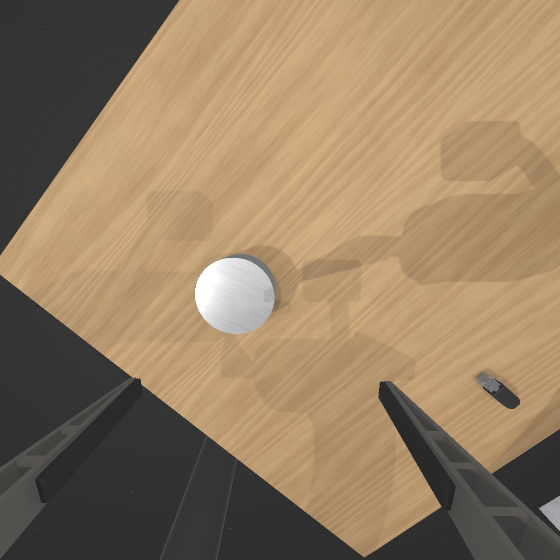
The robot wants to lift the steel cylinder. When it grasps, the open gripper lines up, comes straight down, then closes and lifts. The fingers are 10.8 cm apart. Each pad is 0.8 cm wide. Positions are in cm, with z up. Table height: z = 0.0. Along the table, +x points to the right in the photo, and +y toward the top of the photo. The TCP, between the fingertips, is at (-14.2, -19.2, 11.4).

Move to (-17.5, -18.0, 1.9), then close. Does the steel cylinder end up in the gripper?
Yes.

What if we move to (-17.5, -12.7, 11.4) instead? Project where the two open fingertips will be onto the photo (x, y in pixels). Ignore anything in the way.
(38, 240) and (308, 242)

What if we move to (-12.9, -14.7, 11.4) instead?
(159, 289) and (421, 291)
